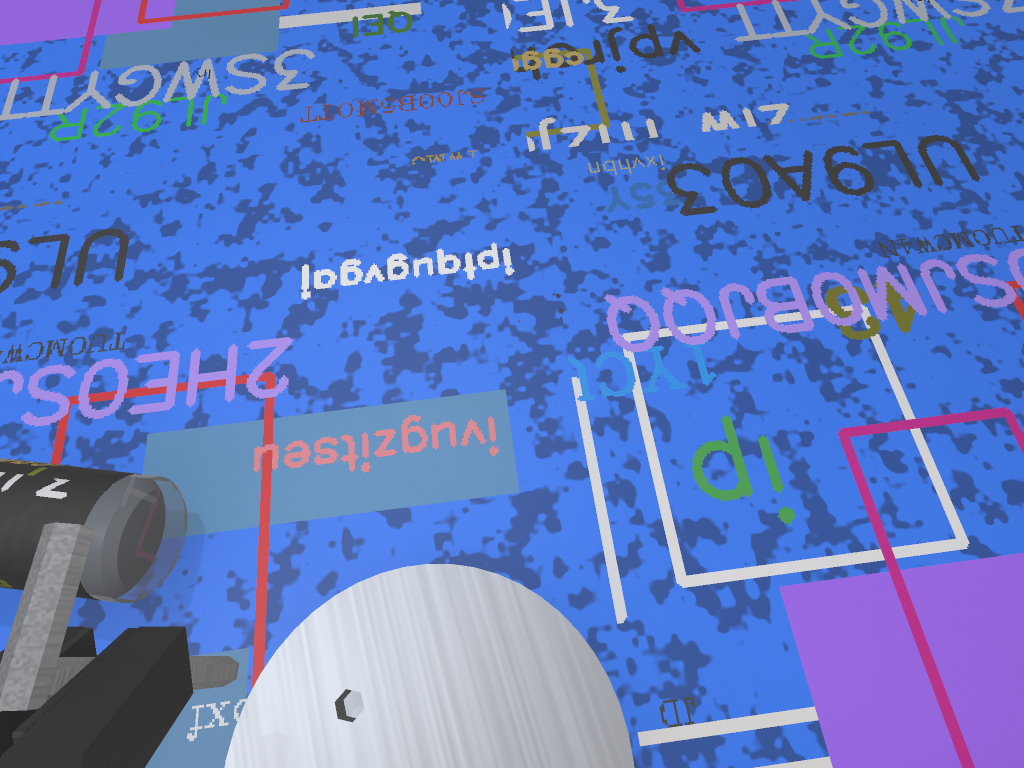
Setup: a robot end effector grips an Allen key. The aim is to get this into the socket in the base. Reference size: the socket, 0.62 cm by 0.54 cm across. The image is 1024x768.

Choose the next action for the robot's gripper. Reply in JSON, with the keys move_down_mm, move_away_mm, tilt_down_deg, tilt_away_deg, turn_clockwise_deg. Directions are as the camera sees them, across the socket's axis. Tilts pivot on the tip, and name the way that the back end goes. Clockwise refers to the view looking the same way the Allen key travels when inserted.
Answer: {"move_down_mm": 9.2, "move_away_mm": -22.3, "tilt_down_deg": 0, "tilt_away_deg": 0, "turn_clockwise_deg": -18}
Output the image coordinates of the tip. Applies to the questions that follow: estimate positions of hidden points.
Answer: (226, 671)
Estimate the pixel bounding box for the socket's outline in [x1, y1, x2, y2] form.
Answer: [334, 689, 363, 721]
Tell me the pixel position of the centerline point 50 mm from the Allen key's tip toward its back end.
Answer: (35, 682)
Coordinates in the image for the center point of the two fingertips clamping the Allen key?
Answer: (116, 660)
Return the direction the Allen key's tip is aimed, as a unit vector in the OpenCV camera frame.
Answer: [0.03, 0.41, 0.91]
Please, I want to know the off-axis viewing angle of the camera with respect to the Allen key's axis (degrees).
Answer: 24.8°
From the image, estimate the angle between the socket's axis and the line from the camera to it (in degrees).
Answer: 15.0°
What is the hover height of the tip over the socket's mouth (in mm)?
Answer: 5.9 mm
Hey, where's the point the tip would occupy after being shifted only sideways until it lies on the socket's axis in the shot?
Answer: (341, 707)
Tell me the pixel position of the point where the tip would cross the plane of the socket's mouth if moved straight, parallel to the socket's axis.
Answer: (239, 670)
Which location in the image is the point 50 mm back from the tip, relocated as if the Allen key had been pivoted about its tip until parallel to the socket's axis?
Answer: (39, 680)
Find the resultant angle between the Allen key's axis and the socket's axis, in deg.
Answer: 0.5°
